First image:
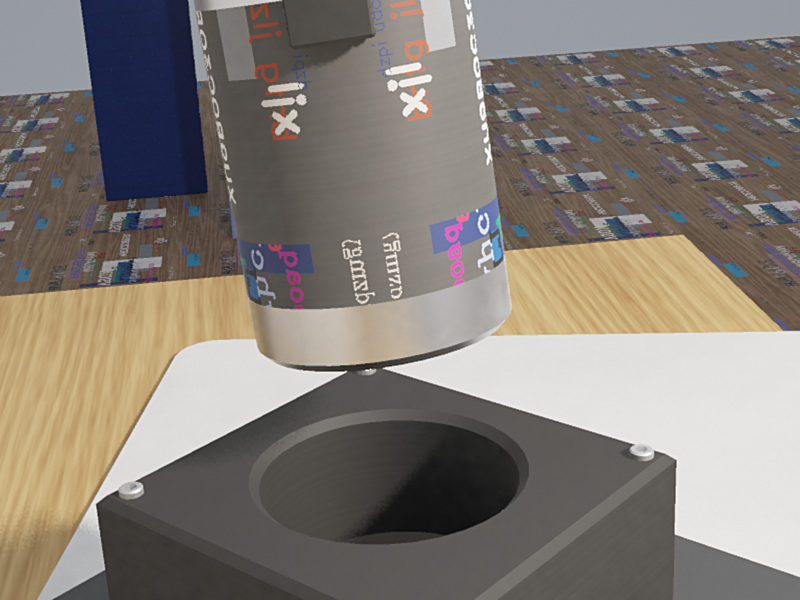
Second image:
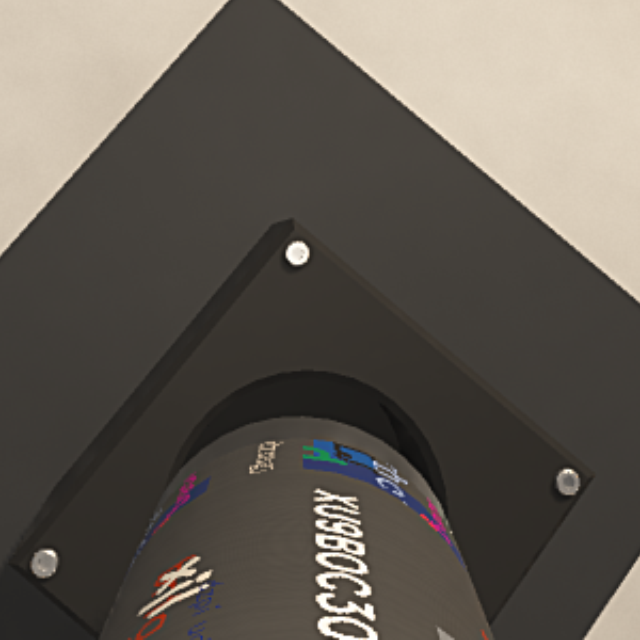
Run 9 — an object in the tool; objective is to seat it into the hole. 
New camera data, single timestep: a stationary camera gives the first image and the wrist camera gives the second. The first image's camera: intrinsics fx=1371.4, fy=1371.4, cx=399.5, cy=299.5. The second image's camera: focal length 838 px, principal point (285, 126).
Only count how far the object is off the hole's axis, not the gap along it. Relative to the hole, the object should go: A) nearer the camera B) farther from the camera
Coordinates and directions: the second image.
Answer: B
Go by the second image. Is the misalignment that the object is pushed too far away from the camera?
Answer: No
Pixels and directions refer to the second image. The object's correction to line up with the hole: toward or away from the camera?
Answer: Away
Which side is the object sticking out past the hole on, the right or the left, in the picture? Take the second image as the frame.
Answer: left
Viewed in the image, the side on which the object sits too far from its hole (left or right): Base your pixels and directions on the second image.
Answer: Left
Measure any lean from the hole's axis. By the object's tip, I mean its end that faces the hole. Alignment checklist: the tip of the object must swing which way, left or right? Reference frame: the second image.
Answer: left
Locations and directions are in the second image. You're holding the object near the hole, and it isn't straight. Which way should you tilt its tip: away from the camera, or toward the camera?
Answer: away
